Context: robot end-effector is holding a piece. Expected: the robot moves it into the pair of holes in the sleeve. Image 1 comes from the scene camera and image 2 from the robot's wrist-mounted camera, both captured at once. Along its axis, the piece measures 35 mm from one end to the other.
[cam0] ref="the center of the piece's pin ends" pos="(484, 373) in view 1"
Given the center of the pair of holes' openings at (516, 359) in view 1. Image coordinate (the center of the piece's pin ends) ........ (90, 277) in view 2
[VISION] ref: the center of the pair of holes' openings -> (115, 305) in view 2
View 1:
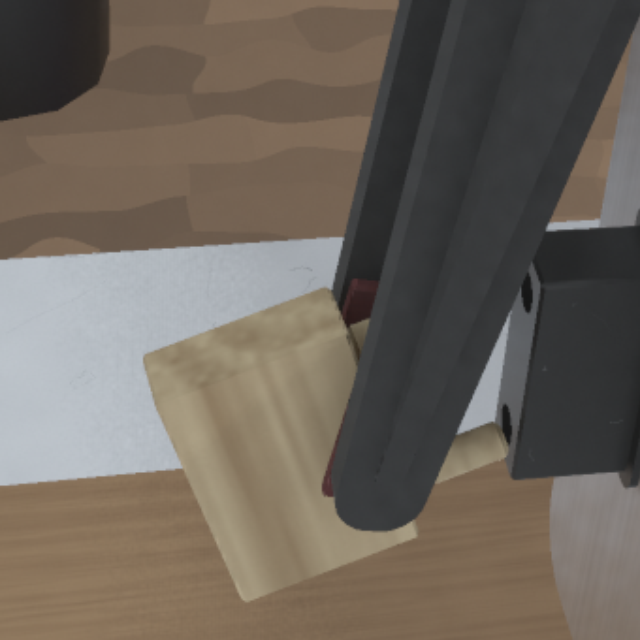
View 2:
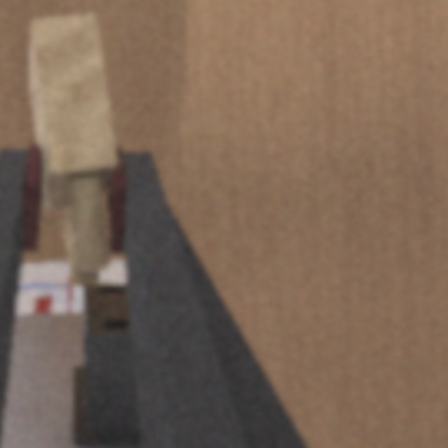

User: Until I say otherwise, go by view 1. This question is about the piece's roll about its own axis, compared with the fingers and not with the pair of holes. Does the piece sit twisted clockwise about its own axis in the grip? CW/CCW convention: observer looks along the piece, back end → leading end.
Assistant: no
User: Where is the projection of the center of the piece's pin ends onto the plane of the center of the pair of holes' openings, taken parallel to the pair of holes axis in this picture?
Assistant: (525, 370)
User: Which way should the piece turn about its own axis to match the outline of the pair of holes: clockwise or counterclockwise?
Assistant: clockwise
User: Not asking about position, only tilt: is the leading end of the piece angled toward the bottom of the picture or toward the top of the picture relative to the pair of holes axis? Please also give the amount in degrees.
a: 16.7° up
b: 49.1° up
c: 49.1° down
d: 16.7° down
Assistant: a
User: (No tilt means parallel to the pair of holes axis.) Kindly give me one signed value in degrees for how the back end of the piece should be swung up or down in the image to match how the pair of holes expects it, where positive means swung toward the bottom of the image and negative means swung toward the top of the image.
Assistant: -16.7°
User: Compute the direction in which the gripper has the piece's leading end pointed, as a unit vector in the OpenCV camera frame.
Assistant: [0.93, -0.35, 0.06]
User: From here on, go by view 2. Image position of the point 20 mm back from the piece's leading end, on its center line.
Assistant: (72, 145)
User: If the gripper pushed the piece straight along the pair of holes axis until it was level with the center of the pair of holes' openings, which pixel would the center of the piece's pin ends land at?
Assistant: (91, 309)
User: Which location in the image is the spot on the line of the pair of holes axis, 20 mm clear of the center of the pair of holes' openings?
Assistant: (111, 172)
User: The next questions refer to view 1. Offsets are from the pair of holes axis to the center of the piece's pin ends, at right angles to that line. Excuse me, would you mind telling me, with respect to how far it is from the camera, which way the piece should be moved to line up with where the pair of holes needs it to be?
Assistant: Farther from the camera
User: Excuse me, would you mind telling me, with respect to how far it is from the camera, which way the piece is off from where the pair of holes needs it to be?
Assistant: Too near the camera
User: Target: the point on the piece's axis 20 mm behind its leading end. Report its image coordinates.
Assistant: (318, 435)
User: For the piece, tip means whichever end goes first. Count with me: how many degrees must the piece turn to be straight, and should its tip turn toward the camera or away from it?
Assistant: 8.2 degrees, away from the camera.
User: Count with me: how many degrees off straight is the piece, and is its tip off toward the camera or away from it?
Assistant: 8.2 degrees, toward the camera.
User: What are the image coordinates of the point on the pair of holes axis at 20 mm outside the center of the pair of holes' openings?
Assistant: (345, 371)
